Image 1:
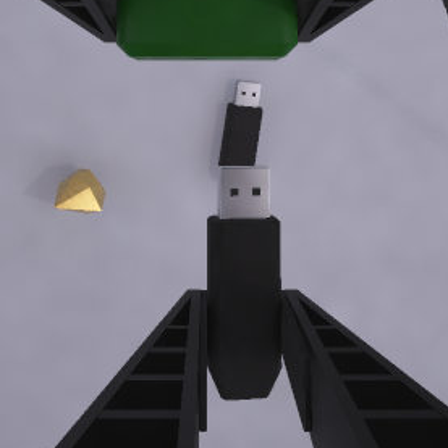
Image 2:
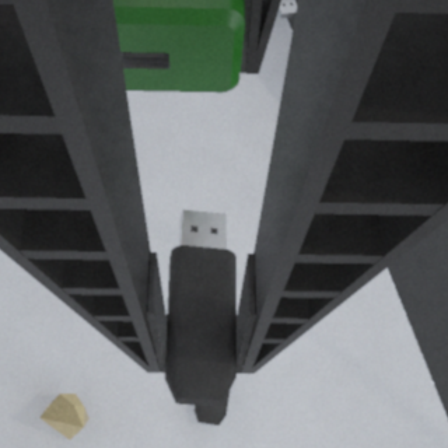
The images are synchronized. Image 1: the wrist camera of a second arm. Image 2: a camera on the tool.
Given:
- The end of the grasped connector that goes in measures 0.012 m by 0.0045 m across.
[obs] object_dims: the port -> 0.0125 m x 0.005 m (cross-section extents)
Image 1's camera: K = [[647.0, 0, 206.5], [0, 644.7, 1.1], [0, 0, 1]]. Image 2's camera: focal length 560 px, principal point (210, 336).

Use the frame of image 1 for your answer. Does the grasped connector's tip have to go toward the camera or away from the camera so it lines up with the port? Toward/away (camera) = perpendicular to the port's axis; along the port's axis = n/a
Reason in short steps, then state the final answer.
Image 1: tip at (243, 166), port at (178, 58)
Image 2: tip at (203, 215), port at (143, 60)
Let g be the gap along the axis, d the offset away from image 1's camera, and s the offset to the right in image 1
s ≈ 14.4 mm
In image 1 it looks 26.2 mm out along the axis: 1.0 g + 0.05 d = 26.2
In image 2 it looks 35.4 mm out along the axis: 0.71 g + 0.69 d - 0.1 s = 35.4
Solving: g = 24.8 mm, d = 27.9 mm
Answer: toward
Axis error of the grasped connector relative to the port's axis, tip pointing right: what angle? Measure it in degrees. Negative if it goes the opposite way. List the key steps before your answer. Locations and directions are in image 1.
Tip at (243, 166)
50 mm back along its center line: (243, 387)
If it were straight, that would be at (244, 386)
The difference has a component of 1.5 px left
At about 4.32 px/mm, that's 1.5 / 4.32 = 0.3 mm
Its back end leans asin(0.3 / 50) = 0° that way
Answer: 0
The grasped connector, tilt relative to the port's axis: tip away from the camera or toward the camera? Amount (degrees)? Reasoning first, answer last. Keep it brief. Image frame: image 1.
If it were straight, the grasped connector would be seen about 97° from end-on
It's seen about 96° from end-on
Its back end leans 97 - 96 = 1° toward the camera, so its tip points away from the camera
Answer: 1° away
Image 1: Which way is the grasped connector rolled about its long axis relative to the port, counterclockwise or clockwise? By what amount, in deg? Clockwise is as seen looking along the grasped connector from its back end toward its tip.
9° clockwise
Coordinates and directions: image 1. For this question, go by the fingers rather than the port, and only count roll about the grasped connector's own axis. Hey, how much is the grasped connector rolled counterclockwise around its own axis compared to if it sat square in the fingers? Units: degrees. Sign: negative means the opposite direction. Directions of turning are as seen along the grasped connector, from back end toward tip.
-9
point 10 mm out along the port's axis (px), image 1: (178, 107)
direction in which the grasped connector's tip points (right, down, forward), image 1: [0.01, -0.99, 0.15]
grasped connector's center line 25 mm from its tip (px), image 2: (201, 301)
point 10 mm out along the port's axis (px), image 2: (141, 95)
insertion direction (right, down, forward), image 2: [0.01, -0.95, 0.32]
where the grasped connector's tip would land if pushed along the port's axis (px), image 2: (204, 137)
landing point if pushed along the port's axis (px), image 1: (242, 63)
